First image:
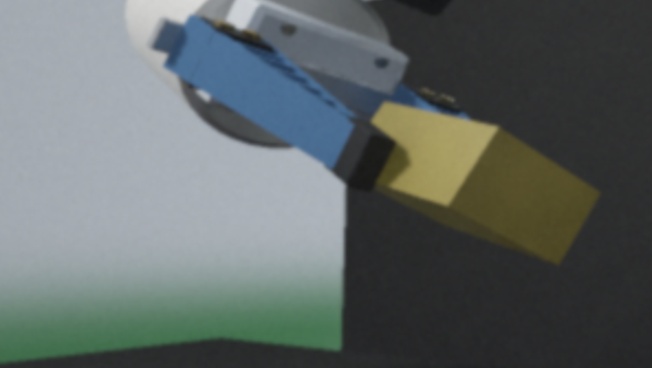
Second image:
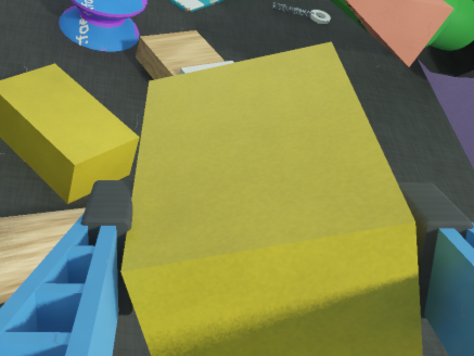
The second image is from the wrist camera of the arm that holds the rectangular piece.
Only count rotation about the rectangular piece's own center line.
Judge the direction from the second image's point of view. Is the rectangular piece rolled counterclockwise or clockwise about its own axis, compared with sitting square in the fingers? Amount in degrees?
Counterclockwise, 14°
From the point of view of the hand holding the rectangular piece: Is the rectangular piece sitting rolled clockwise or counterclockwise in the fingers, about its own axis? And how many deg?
Counterclockwise, 14°
